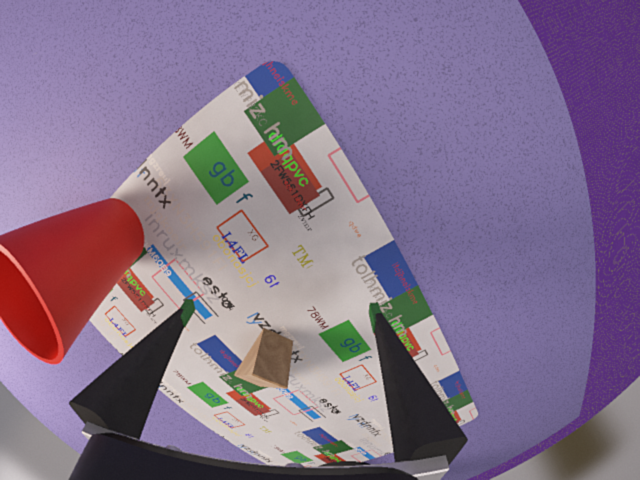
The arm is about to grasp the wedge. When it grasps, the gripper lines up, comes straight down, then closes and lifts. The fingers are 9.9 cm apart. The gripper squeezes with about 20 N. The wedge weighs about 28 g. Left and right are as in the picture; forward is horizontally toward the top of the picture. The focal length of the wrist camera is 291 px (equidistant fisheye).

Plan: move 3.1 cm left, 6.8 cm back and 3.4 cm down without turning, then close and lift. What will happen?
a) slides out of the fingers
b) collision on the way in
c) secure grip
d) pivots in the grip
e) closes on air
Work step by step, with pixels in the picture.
Open fingertips: (194, 345) and (314, 352)
Their height above the table: 1.3 cm
Way in: clear.
The fingers overlap it by 3.6 cm from their tips.
Width at the pads: 3.0 cm
Once gripped, the pads press on it about 15° from head-on.
Weight: about 28 g
Center of mass: (263, 366), 1.7 cm horizontally from the middle of where it's gripped
The pads can hold that.
Answer: c

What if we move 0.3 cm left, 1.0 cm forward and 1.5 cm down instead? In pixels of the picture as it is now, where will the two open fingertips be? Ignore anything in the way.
(195, 276) and (361, 277)

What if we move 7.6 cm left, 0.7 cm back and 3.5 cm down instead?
(128, 278) and (246, 283)

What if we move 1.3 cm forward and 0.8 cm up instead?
(184, 292) and (373, 296)
